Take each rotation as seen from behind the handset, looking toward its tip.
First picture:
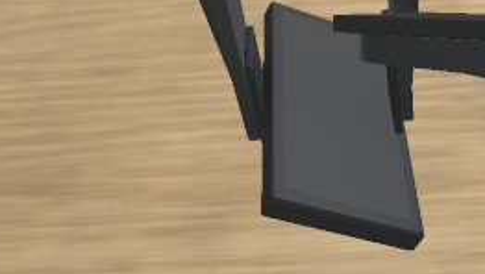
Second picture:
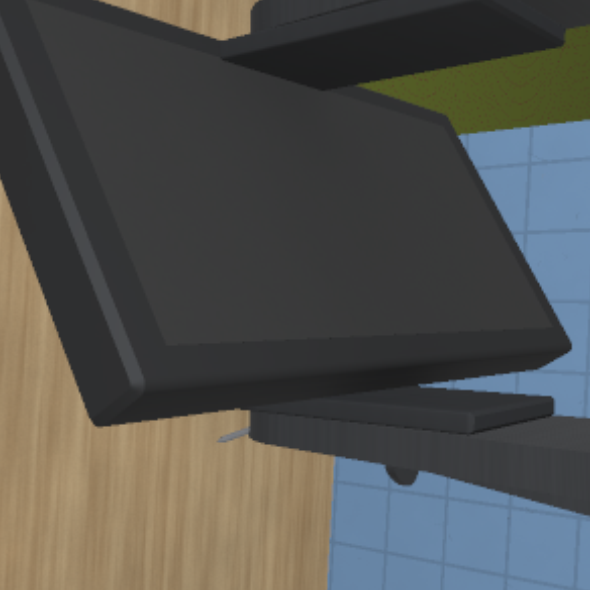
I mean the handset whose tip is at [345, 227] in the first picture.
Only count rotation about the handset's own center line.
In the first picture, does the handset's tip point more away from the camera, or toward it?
toward
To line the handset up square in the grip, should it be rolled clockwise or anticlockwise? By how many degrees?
clockwise, 31°
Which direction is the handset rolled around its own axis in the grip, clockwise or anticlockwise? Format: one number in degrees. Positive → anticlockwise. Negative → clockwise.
31
